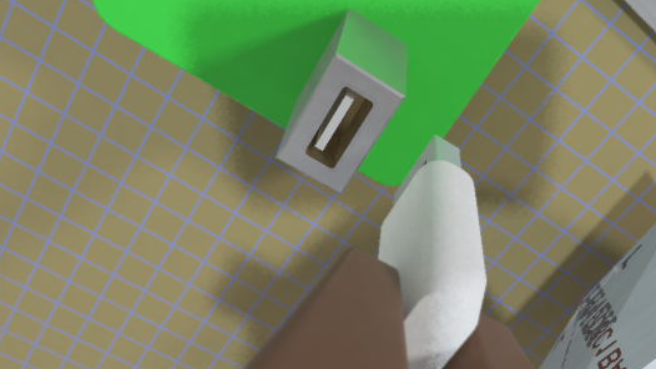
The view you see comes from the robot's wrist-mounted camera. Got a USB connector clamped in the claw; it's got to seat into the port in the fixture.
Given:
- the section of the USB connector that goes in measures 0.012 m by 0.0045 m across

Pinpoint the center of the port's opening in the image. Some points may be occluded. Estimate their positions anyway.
(338, 128)
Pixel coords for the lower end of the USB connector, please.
(426, 172)
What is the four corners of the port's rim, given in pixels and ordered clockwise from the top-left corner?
(344, 84), (374, 103), (333, 169), (303, 153)
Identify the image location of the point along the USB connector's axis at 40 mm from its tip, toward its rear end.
(428, 329)
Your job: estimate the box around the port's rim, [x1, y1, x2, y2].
[303, 84, 374, 169]
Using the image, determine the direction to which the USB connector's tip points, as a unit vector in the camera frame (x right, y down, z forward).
[0.00, -0.58, 0.81]
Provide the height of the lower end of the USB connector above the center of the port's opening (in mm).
2.5 mm
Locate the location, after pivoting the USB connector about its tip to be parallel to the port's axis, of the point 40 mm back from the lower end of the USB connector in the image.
(428, 329)
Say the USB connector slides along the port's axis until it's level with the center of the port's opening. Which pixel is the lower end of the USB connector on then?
(425, 165)
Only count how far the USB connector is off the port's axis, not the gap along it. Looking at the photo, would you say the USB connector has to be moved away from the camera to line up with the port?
No
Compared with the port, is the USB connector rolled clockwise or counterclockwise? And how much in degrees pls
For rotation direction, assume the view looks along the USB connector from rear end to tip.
counterclockwise, 1°
